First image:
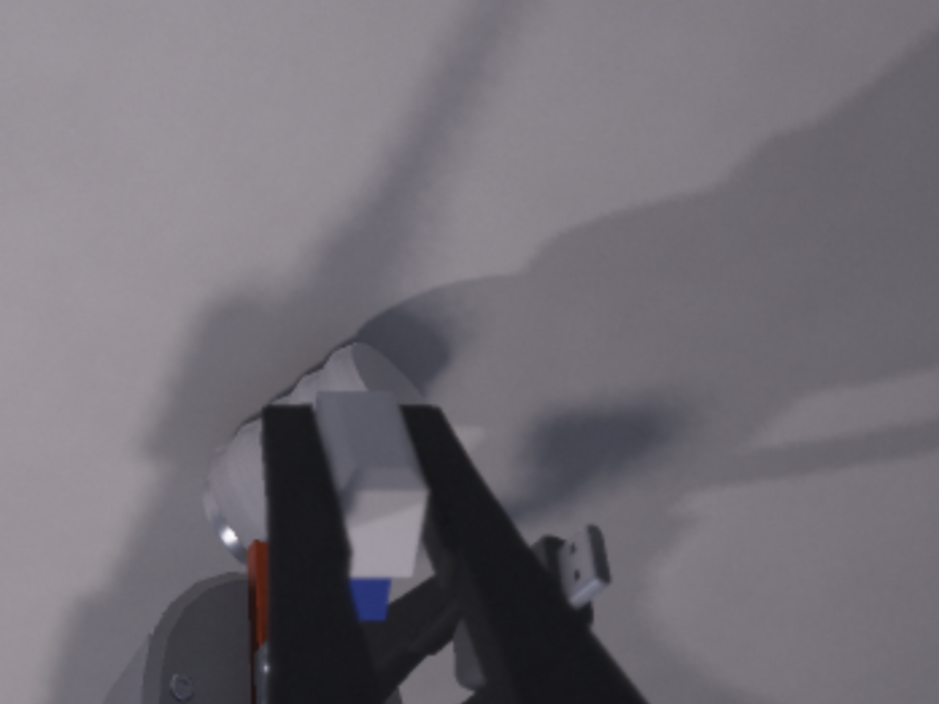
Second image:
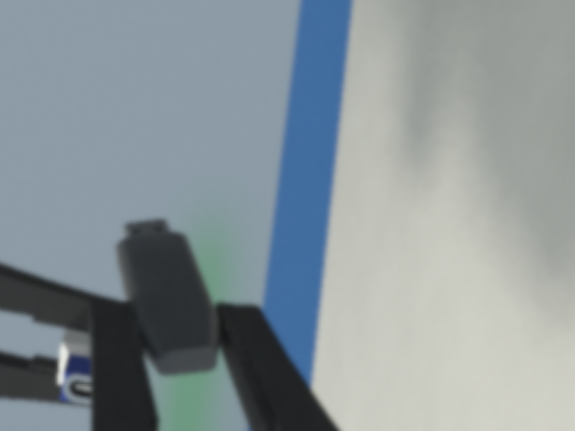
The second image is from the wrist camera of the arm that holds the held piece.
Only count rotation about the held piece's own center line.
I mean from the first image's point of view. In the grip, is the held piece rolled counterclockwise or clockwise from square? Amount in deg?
Clockwise, 9°
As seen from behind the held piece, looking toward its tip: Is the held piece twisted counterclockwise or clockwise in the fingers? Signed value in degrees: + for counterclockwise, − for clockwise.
9
